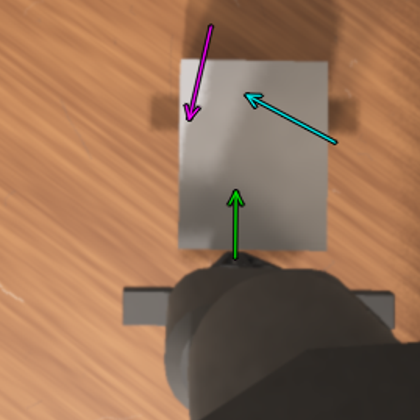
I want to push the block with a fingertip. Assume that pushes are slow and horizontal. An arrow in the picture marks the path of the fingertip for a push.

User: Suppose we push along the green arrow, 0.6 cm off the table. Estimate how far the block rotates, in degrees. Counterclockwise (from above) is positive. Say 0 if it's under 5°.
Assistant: 0
